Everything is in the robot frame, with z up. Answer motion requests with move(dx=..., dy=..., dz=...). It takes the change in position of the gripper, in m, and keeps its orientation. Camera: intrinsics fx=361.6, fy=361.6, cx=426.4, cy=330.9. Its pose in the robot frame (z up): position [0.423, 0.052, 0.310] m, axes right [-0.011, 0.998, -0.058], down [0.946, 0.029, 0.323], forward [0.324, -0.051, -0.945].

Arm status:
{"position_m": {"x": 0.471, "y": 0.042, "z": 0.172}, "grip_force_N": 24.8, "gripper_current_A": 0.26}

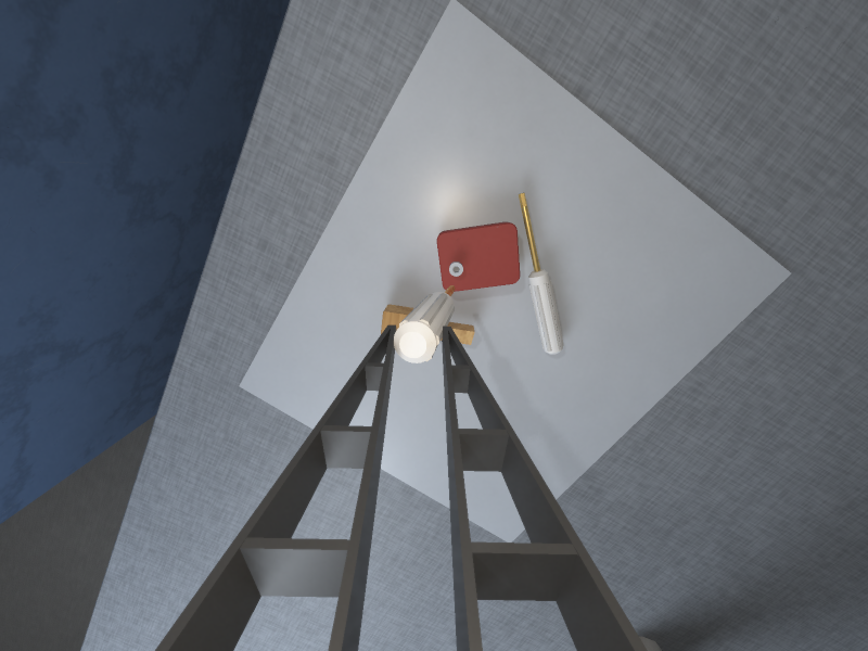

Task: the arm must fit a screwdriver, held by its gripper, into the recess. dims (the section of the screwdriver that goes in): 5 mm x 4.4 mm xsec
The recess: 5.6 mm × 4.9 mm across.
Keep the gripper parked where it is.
move(dx=0.000, dy=0.000, dz=0.000)
